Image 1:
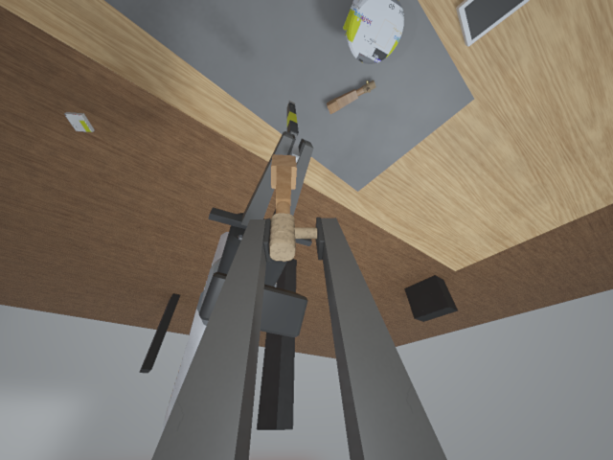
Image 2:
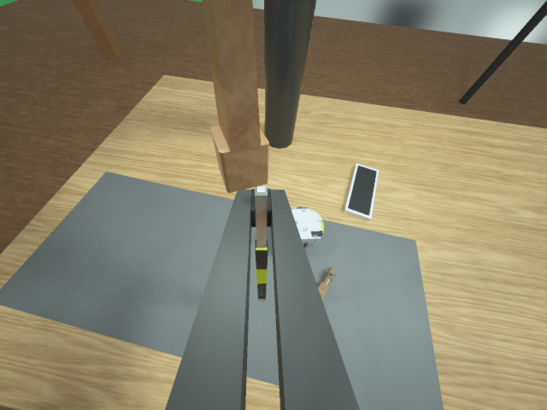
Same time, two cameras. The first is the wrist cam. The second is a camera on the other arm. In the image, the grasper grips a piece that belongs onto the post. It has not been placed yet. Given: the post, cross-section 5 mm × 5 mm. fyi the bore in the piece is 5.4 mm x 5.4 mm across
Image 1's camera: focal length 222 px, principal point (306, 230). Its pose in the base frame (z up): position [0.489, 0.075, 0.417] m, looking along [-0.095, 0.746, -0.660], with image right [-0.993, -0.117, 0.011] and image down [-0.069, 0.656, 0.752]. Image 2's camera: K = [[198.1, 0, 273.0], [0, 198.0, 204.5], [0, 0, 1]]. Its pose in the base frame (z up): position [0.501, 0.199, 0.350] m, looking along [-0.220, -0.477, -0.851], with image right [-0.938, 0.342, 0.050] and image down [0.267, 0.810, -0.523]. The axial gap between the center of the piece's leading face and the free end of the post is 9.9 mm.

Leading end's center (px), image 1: (283, 165)
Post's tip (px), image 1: (294, 159)
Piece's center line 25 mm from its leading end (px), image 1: (283, 186)
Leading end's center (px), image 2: (242, 175)
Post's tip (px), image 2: (261, 189)
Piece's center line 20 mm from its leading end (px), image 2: (237, 121)
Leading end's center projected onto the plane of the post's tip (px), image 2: (244, 194)
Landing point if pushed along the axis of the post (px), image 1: (284, 159)
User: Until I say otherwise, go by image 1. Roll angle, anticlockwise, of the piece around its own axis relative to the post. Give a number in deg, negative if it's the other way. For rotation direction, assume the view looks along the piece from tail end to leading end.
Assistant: 19.1
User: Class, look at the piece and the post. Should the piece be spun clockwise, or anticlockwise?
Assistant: clockwise
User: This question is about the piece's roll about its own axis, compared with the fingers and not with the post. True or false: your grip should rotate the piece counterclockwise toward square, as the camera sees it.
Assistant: True
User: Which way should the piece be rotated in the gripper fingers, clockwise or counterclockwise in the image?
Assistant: Counterclockwise
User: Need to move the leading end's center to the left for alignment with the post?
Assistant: No
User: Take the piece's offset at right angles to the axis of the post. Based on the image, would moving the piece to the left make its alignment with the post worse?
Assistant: Yes
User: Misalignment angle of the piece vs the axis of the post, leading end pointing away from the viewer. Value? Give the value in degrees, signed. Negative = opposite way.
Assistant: 0.0
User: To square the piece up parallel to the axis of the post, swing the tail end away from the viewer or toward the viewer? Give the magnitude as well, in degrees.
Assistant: 0.0°
